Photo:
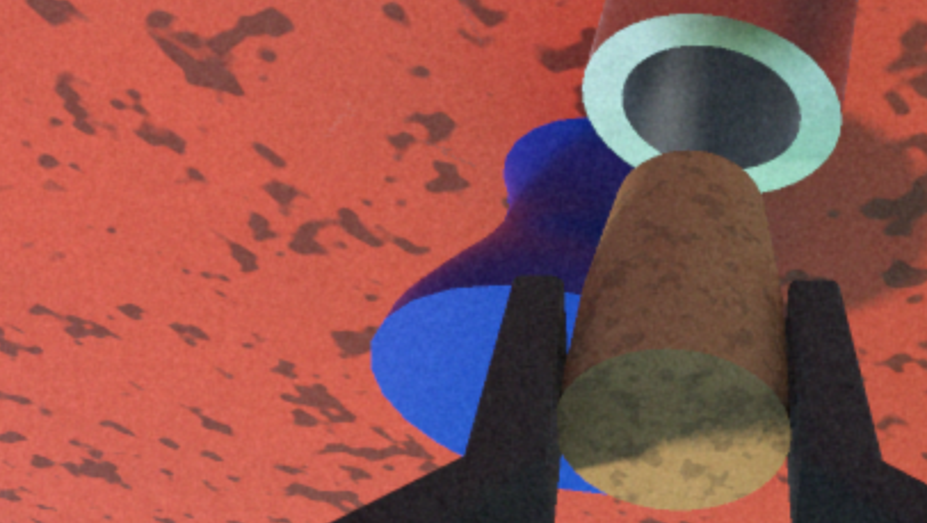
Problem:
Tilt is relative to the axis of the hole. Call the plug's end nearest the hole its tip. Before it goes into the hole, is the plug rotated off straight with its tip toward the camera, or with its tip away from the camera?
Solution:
It's rotated with its tip away from the camera.

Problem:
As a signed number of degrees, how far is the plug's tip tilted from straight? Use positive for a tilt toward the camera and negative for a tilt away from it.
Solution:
-14°

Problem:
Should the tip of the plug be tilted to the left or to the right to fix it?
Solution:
The tip should be tilted to the right.

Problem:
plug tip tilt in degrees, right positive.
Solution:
-5
